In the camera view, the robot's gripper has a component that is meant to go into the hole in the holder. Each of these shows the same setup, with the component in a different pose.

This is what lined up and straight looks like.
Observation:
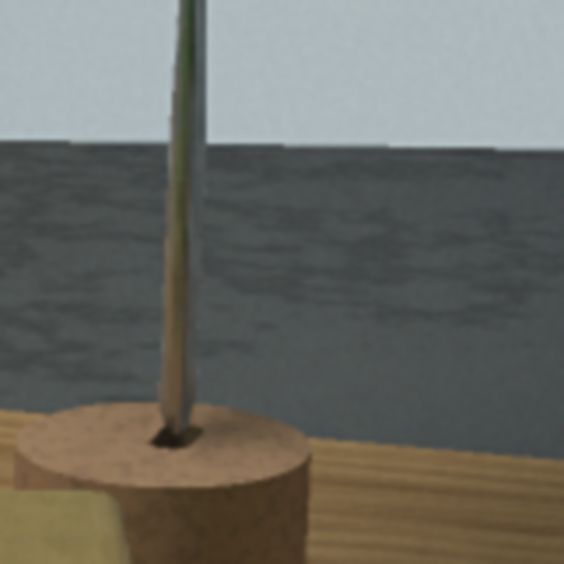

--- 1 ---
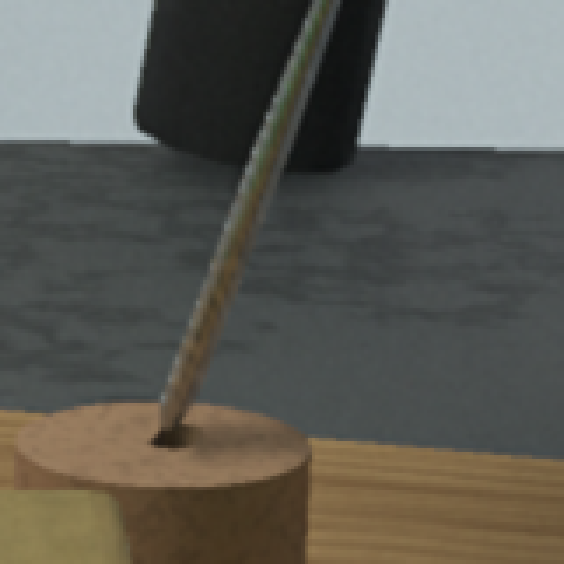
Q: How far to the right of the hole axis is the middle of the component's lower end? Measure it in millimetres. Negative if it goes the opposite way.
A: -1.1

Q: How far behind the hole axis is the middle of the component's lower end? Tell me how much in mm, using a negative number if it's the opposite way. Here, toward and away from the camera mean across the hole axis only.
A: -3.6
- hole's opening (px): (176, 436)

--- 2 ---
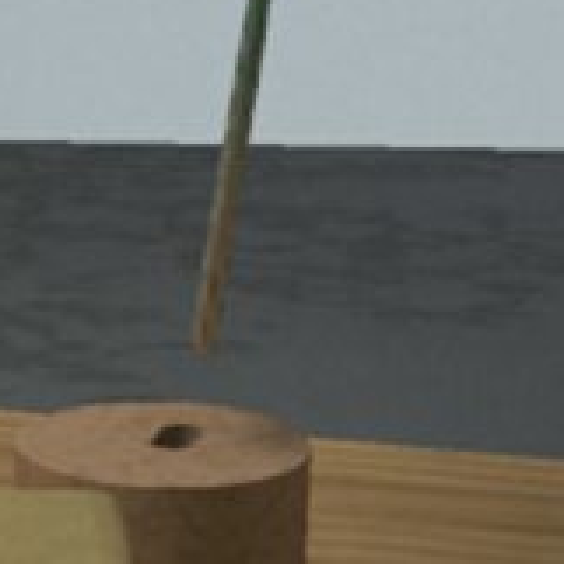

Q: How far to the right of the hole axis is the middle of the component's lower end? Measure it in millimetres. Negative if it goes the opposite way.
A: 3.4

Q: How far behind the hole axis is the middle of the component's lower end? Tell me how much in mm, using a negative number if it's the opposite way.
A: -2.6
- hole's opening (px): (176, 436)

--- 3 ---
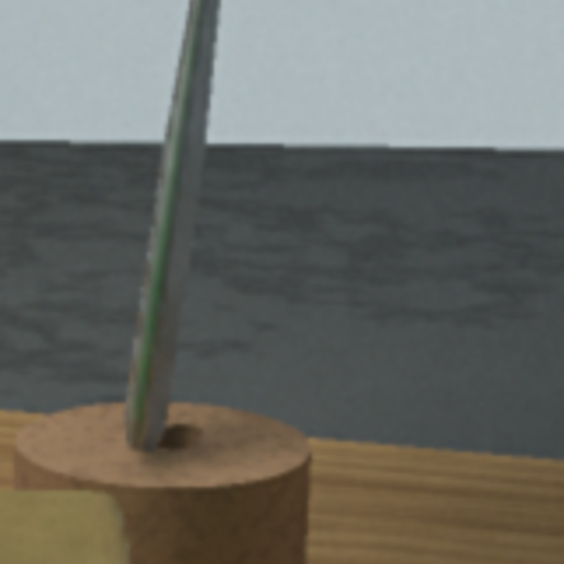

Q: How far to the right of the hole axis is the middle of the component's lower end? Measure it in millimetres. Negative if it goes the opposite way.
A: -5.2

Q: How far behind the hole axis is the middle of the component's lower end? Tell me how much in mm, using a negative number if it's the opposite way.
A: -14.7
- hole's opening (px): (176, 436)

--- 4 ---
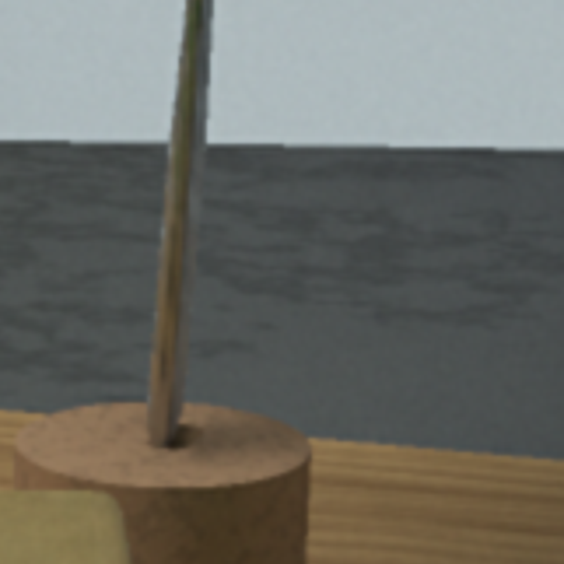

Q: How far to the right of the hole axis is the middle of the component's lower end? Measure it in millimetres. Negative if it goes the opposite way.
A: -2.1

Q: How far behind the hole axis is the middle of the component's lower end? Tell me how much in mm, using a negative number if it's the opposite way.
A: -4.1
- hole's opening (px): (176, 436)

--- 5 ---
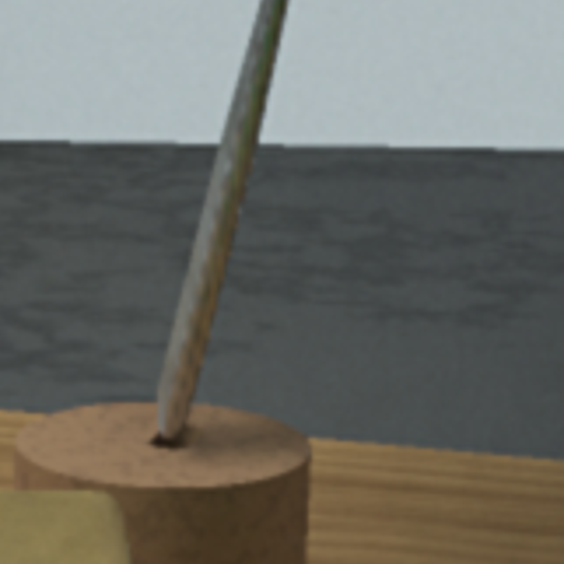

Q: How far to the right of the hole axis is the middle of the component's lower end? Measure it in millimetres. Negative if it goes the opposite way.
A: -1.6

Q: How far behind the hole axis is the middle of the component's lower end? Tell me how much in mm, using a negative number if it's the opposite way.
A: -5.0
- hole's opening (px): (176, 436)

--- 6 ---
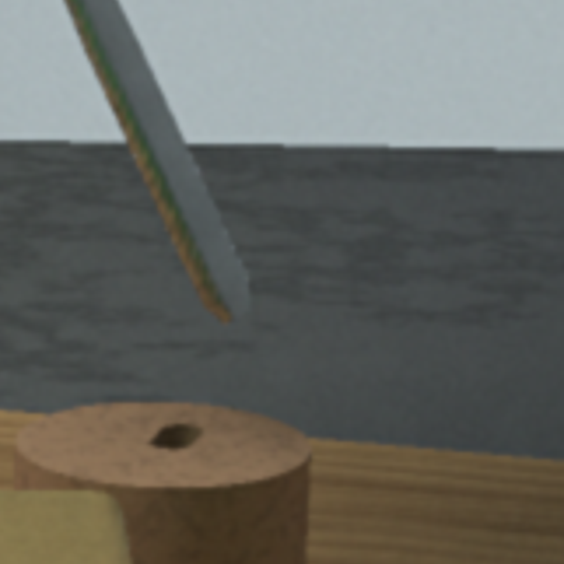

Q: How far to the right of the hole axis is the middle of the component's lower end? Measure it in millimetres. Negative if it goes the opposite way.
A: 8.5

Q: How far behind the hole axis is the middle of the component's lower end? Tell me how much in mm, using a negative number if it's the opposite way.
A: -2.0
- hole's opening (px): (176, 436)

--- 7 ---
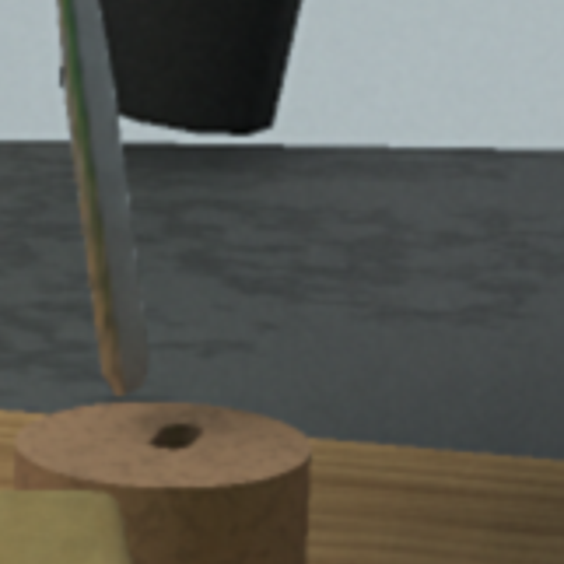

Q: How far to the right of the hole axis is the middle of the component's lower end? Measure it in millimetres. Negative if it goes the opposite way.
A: -7.5

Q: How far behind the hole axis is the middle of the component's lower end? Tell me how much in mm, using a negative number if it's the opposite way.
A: 3.9
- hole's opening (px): (176, 436)
